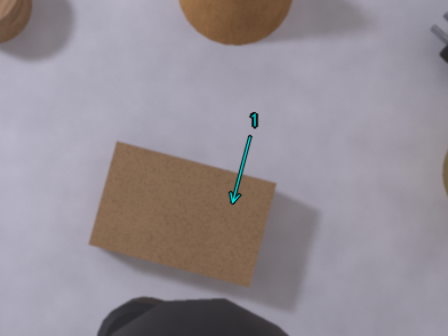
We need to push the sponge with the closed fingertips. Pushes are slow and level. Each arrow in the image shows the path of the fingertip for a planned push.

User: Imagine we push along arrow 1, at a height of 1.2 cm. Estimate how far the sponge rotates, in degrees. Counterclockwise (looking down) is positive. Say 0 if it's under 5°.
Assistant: -16
